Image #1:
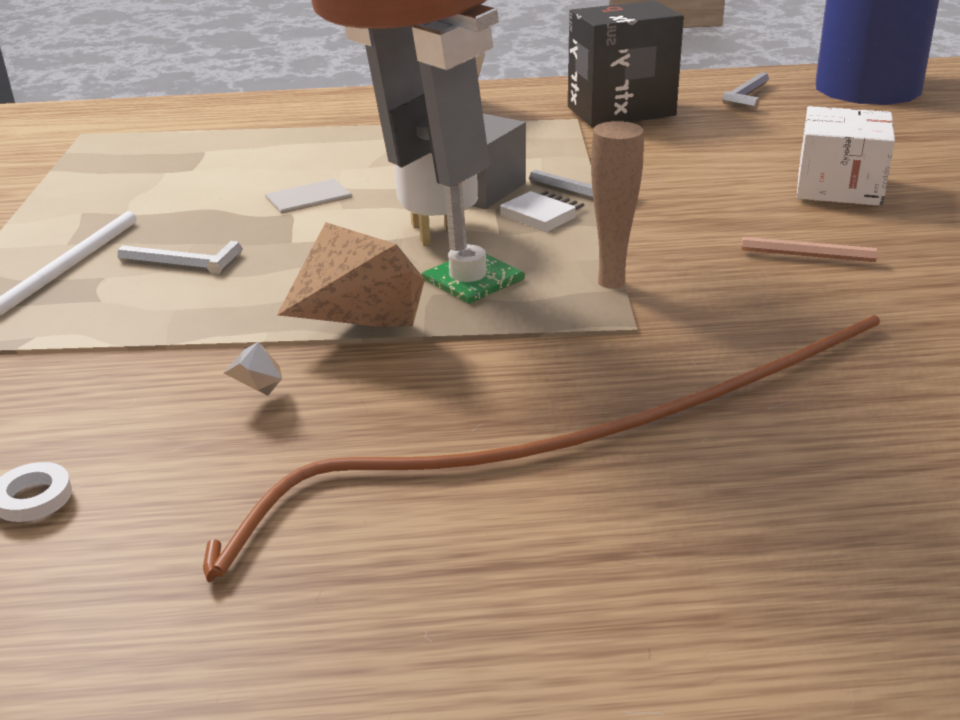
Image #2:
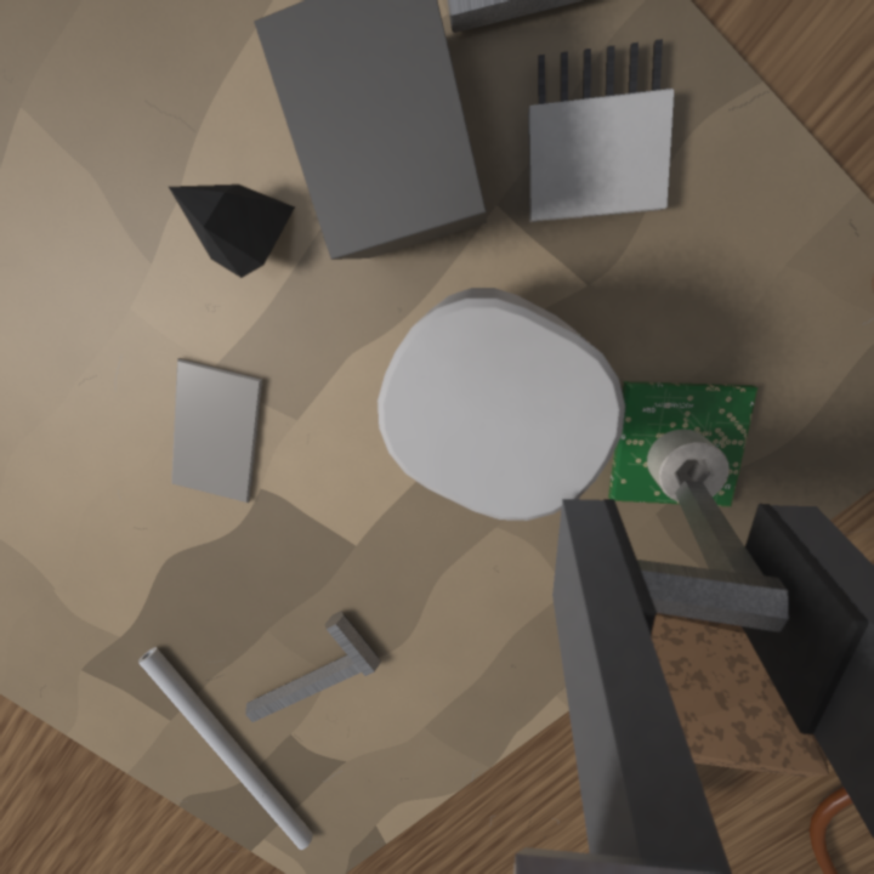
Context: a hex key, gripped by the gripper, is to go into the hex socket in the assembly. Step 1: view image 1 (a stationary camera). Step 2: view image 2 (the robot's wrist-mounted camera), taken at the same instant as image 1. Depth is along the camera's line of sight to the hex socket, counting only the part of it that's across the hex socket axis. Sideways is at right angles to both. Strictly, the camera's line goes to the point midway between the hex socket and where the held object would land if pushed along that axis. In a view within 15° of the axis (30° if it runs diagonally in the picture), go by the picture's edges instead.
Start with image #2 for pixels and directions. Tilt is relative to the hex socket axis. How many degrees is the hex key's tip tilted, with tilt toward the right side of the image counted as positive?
3.8°
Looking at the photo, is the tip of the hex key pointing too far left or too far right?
It's pointing too far right.
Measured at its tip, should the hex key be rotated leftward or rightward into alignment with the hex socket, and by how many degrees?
Leftward, 3.8°
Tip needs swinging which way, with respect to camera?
Toward the camera.
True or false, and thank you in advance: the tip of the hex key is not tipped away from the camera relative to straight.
False
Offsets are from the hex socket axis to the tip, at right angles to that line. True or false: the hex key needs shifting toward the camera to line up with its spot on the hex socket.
True
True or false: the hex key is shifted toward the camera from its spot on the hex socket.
False
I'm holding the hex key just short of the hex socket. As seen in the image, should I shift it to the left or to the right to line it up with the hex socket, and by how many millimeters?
To the right, 4 mm
